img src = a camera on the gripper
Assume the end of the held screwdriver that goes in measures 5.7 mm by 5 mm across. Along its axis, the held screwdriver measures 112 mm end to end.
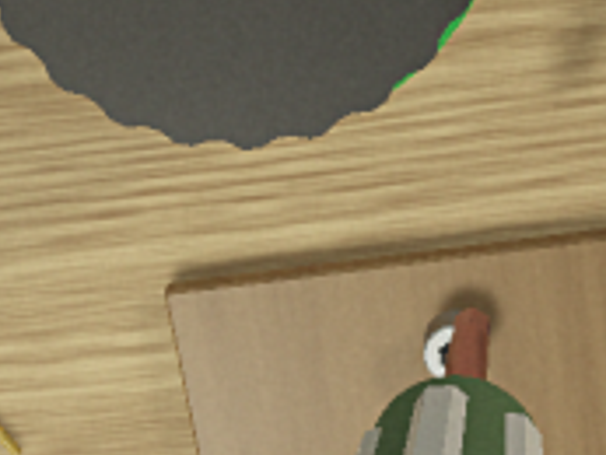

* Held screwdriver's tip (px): (471, 324)
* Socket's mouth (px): (455, 355)
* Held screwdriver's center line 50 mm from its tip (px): (458, 437)
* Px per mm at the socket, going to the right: 5.8
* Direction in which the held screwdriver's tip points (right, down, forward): [0.05, -0.23, 0.97]
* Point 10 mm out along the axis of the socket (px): (455, 378)
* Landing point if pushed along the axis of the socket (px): (468, 261)
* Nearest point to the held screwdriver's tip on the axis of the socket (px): (457, 428)

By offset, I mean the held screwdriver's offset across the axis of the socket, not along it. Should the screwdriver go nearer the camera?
No

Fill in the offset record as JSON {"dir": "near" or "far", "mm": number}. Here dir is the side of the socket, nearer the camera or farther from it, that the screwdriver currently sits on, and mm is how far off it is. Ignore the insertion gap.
{"dir": "near", "mm": 17.0}

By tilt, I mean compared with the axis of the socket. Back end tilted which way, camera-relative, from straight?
Toward the camera.

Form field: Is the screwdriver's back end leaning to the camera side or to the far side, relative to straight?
The back end leans 6° to the camera side.

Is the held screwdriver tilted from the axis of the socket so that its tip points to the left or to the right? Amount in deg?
Right, 3°

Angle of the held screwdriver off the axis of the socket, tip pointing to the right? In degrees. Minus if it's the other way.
3
